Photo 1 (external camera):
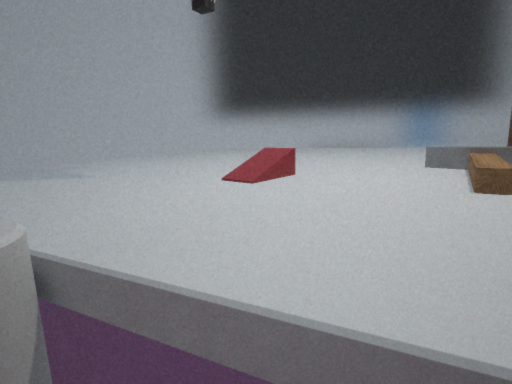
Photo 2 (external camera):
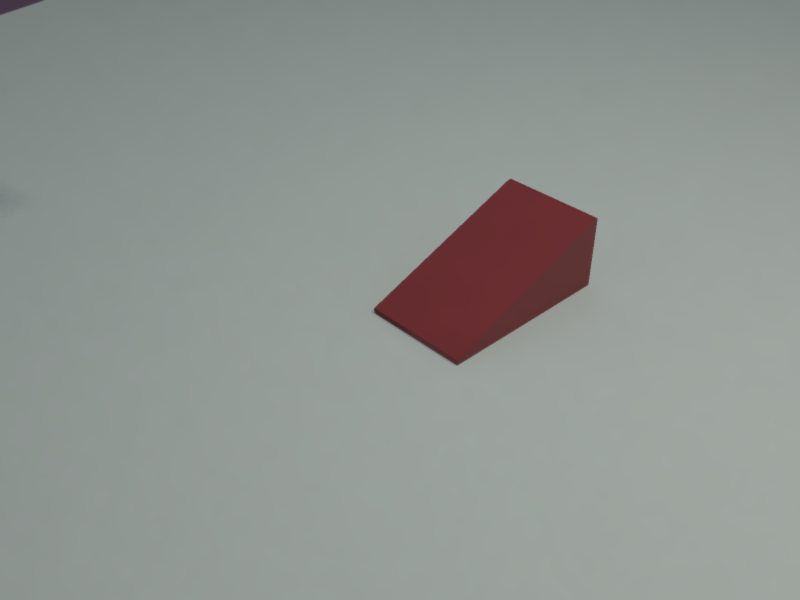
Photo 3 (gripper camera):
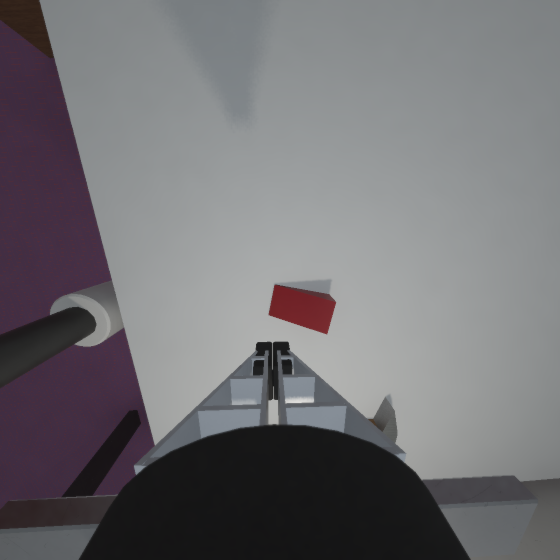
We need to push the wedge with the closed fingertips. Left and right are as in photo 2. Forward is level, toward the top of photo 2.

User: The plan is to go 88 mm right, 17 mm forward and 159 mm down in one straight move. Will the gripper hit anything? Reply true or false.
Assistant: false
